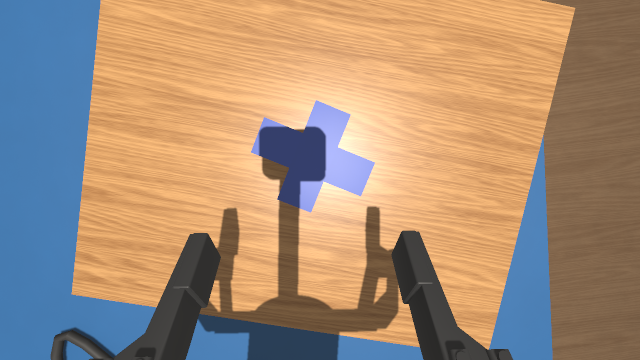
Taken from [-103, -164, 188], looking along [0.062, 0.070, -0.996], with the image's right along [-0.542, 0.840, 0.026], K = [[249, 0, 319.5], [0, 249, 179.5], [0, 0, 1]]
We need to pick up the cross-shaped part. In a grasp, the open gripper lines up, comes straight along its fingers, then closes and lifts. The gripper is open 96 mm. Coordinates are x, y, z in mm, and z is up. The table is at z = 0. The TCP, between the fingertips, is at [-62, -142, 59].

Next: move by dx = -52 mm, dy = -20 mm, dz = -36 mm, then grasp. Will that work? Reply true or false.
false

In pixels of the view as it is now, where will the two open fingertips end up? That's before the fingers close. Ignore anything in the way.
[251, 145] and [397, 144]
